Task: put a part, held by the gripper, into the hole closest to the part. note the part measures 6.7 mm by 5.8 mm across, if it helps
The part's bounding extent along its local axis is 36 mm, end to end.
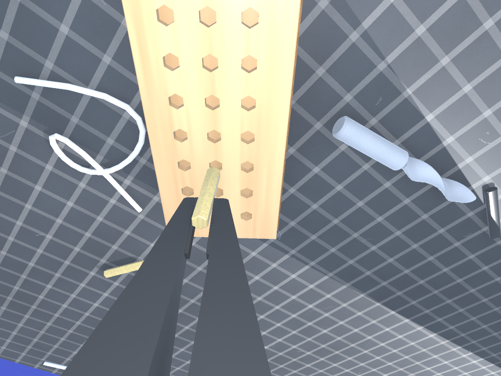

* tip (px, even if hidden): (213, 172)
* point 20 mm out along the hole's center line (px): (211, 192)
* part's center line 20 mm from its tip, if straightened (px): (208, 200)
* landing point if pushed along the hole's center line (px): (216, 160)
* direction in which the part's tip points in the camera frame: [0.05, -0.56, 0.83]
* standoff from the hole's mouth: 9.4 mm
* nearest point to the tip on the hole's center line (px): (213, 177)
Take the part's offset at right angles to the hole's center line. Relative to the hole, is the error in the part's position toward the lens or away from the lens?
Toward the lens
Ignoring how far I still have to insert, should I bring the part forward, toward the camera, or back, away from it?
I should bring it back.
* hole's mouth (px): (215, 166)
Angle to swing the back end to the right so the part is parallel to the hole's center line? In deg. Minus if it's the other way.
3
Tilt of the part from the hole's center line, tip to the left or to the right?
right
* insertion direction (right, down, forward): [0.02, -0.62, 0.79]
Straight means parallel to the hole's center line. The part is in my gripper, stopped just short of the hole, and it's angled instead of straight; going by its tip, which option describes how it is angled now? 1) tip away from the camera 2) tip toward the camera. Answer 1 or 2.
1
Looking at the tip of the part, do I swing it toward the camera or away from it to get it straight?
Toward
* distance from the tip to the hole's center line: 3.1 mm
